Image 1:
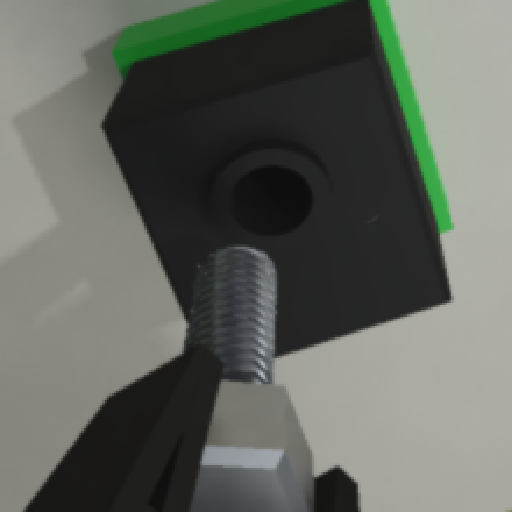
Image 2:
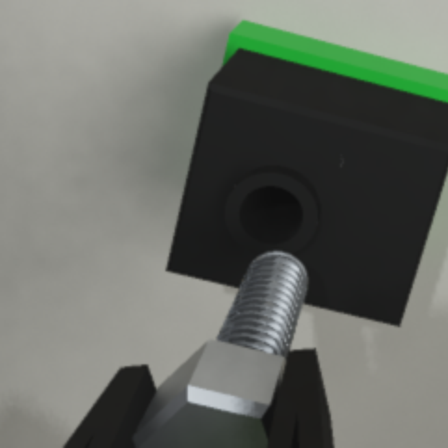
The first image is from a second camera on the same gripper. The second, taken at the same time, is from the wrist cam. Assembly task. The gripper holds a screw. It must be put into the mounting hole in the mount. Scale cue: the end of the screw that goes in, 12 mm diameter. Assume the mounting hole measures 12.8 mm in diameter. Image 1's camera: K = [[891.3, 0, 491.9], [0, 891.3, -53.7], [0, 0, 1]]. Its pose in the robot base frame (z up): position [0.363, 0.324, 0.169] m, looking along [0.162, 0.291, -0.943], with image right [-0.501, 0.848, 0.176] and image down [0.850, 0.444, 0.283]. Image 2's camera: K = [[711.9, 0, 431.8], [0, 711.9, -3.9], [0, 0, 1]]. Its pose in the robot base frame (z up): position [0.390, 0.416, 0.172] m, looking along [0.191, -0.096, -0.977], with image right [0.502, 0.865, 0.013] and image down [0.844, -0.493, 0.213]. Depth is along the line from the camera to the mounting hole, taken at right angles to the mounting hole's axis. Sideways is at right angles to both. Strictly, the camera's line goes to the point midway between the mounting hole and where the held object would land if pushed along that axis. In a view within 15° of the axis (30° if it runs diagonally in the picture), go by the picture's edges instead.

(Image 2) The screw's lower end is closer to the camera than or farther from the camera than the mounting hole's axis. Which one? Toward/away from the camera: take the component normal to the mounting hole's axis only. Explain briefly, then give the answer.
Image 2: tip at (277, 278), mounting hole at (271, 215)
Image 1: tip at (235, 278), mounting hole at (271, 201)
Let g be the gap along the axis, d the offset away from image 2's camera, and s the offset to the right in image 2
s ≈ 5.3 mm
In image 2 it looks 10.1 mm out along the axis: 0.52 g + 0.85 d - 0.03 s = 10.1
In image 1 it looks -4.0 mm across the axis (right is positive): -0.95 d + 0.3 s = -4.0
Solving: g = 10.1 mm, d = 5.9 mm
Final answer: Farther
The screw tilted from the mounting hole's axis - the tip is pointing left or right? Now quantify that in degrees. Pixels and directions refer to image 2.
Right, 1°
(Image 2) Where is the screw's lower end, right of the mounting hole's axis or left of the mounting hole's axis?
Right
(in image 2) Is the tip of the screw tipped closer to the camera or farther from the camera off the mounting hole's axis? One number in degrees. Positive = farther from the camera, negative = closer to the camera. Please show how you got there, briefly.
If it were straight, the screw would be seen about 35° from end-on
It's seen about 33° from end-on
Its tail end leans 35 - 33 = 2° closer to the camera, so its tip points farther from the camera
Final answer: +2
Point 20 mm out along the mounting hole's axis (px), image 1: (263, 282)
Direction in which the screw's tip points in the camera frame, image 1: [-0.21, -0.26, 0.94]
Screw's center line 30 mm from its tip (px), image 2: (236, 392)
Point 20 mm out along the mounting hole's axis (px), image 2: (247, 274)
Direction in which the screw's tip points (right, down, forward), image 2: [-0.01, -0.17, 0.99]
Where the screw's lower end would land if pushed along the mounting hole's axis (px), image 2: (287, 248)
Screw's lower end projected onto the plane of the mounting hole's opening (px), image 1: (241, 238)
